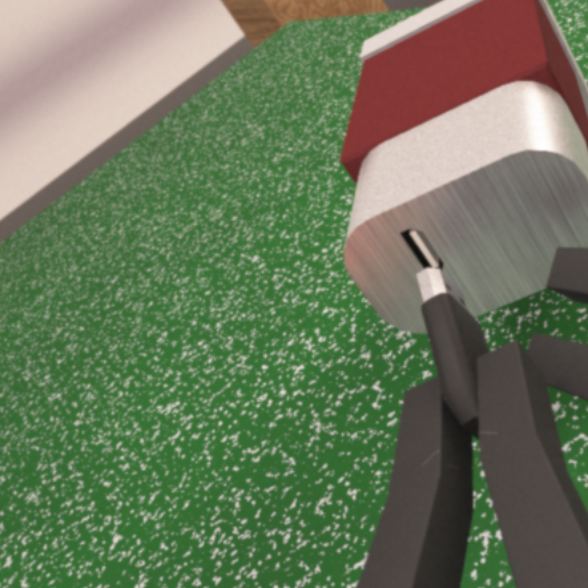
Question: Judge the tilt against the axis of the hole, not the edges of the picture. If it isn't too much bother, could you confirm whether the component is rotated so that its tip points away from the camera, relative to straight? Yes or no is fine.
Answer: No

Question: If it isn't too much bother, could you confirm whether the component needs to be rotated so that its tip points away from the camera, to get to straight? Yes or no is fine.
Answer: Yes

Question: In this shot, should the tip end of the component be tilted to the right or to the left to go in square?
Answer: It should be tilted to the right.

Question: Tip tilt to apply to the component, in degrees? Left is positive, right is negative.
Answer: -13°

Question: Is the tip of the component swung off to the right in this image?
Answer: No.

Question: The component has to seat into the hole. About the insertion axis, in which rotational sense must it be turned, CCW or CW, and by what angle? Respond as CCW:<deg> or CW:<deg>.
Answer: CW:4

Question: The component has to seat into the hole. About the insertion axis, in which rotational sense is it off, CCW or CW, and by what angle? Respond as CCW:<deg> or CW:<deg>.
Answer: CCW:4

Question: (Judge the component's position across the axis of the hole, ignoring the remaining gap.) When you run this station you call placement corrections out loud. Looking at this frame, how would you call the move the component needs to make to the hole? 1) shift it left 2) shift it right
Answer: 1

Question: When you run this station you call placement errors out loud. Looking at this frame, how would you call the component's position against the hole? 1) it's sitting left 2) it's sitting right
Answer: 2

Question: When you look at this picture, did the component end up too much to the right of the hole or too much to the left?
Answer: right
